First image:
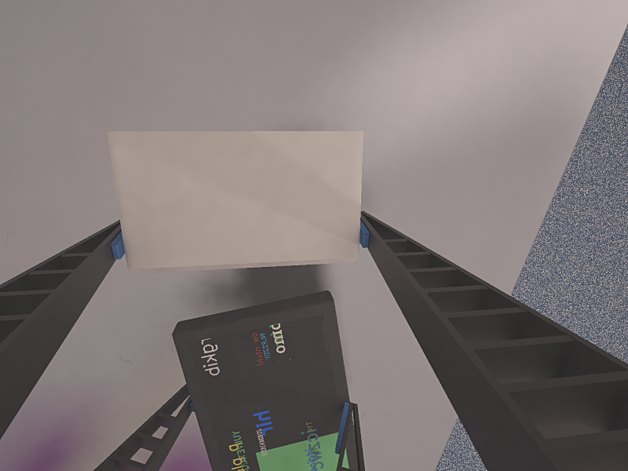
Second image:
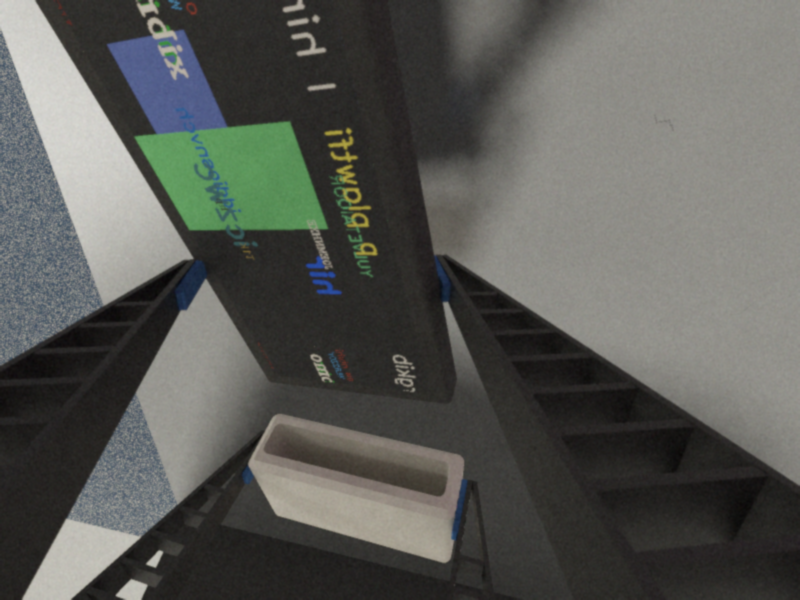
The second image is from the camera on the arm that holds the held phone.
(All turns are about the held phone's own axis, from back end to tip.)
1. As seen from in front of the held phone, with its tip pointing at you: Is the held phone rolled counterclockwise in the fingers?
Yes
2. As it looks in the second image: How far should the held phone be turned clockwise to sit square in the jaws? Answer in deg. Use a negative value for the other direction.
-23
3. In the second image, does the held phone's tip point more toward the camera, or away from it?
Away
